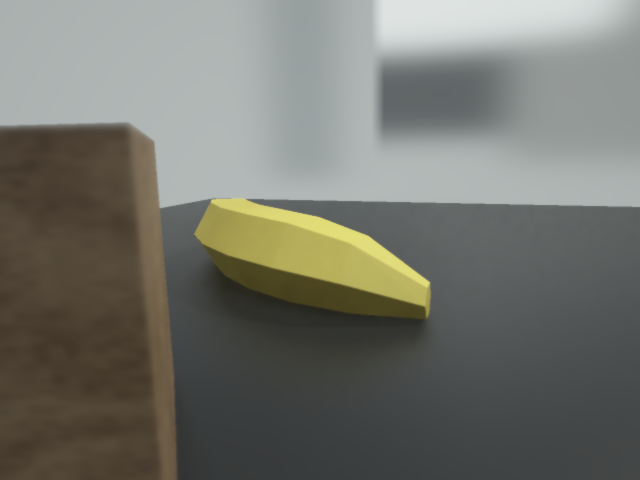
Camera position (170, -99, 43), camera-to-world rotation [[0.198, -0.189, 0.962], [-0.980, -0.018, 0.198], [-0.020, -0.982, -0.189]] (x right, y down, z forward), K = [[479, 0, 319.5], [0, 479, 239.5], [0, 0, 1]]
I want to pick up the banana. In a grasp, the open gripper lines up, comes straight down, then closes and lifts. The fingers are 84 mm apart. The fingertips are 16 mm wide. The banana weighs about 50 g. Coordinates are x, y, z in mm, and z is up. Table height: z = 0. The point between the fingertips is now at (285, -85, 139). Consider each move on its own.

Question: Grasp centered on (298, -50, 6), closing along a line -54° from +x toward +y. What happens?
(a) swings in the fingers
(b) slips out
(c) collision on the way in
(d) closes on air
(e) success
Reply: e

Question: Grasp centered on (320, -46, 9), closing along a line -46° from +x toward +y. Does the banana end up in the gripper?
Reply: Yes.

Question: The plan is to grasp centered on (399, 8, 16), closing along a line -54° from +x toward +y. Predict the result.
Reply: The fingers miss it, and close on air.

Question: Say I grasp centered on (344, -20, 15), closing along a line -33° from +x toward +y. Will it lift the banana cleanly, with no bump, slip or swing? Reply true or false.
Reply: false

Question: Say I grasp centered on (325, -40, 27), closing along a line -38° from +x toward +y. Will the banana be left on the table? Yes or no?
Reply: Yes

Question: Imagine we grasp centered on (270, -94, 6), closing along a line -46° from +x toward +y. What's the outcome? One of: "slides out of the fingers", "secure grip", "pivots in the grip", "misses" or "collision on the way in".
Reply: collision on the way in
